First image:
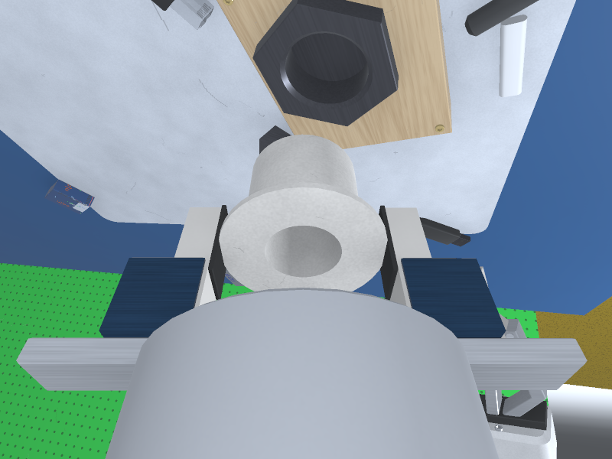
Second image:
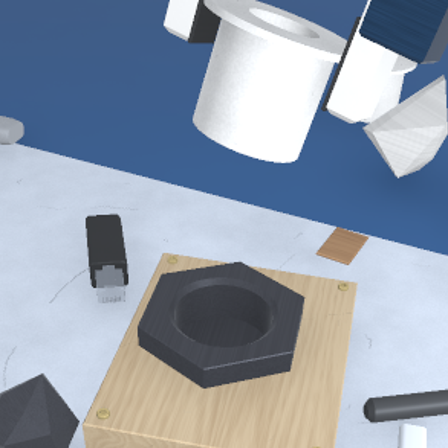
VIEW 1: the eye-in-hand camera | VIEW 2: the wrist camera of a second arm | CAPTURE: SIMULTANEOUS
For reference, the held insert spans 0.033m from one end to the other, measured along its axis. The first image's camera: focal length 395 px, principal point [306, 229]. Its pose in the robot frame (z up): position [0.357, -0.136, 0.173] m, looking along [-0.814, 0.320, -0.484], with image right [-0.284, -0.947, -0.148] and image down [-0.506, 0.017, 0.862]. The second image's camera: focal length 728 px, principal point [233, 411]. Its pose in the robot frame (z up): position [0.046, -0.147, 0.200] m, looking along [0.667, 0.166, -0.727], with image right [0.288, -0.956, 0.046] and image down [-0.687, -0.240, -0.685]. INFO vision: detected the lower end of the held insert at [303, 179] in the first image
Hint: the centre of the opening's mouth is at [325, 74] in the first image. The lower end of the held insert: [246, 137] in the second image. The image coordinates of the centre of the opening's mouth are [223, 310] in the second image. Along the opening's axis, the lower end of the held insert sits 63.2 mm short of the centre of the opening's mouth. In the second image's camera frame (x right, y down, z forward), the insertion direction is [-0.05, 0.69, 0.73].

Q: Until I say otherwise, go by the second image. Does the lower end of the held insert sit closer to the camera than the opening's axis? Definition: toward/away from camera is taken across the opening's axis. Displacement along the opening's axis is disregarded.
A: no

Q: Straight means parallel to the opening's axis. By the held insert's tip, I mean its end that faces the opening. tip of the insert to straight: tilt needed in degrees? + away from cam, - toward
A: +9°

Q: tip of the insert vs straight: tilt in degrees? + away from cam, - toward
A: -9°

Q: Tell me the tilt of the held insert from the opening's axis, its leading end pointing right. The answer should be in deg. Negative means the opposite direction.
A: -16

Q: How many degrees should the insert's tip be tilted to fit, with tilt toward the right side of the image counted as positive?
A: 16°

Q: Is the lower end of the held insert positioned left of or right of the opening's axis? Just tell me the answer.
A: right

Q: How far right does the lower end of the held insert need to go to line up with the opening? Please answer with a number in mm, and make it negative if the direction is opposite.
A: -4

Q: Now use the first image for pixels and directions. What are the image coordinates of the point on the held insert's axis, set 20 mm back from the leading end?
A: [303, 219]

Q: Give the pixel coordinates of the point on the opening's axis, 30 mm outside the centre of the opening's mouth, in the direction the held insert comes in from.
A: [316, 125]

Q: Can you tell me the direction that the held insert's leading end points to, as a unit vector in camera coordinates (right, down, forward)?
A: [0.00, -0.70, 0.71]

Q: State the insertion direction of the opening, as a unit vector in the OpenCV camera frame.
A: [0.15, -0.86, 0.48]

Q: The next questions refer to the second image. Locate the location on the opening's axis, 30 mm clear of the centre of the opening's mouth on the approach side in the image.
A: [226, 240]

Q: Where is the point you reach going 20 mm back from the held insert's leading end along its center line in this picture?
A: [268, 71]

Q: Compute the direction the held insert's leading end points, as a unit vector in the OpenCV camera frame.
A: [-0.32, 0.75, 0.58]

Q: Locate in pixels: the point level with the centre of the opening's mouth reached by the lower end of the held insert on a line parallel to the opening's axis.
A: [236, 298]

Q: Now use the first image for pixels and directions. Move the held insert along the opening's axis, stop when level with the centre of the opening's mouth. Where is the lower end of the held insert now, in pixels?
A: [326, 57]

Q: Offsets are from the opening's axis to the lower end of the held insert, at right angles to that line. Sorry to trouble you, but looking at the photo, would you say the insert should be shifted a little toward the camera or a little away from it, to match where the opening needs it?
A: away

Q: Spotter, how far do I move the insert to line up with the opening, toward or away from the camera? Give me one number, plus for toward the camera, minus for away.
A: -9 mm
